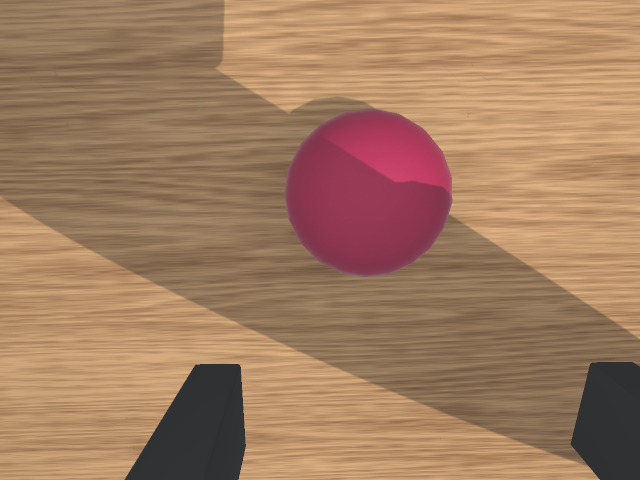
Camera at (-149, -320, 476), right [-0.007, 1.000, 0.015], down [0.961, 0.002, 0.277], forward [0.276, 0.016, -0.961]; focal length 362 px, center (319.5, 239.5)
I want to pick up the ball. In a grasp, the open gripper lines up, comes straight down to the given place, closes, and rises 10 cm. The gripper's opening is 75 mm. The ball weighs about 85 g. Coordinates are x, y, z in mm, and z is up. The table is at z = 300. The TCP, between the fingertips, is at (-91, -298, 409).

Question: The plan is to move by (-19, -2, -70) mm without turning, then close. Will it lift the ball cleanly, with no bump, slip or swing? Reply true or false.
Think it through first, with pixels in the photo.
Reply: Open fingertips: (269, 239) and (459, 239)
Their height above the table: 40 mm
Way in: clear.
The fingers overlap it by 25 mm from their tips.
Width at the pads: 60 mm
Once gripped, the pads press on it about 15° from head-on.
Weight: about 85 g
Center of mass: (366, 195), 16 mm horizontally from the middle of where it's gripped
The pads can hold that.
Answer: true

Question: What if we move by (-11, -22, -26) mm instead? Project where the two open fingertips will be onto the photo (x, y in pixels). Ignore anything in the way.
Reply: (178, 308) and (446, 307)

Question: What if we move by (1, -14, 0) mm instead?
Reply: (178, 412) and (515, 410)

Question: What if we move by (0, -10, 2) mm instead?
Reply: (195, 415) and (541, 413)

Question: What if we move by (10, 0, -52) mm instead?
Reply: (271, 328) and (474, 327)

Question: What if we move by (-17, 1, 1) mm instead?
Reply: (244, 342) and (606, 340)

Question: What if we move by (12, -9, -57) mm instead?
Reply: (249, 325) and (445, 324)

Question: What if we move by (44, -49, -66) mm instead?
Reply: (163, 382) and (338, 381)
